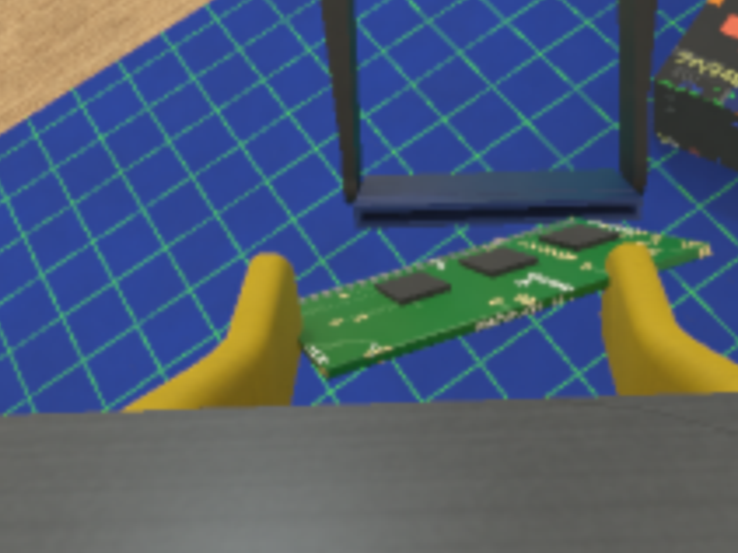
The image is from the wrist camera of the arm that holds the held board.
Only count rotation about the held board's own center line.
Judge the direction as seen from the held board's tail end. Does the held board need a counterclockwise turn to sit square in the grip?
No

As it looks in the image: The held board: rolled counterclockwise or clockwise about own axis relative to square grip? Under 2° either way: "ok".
Counterclockwise

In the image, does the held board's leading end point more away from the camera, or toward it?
Away

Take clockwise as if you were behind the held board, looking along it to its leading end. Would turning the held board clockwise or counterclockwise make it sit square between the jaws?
Clockwise

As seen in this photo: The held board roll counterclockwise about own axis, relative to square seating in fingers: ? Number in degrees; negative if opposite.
11
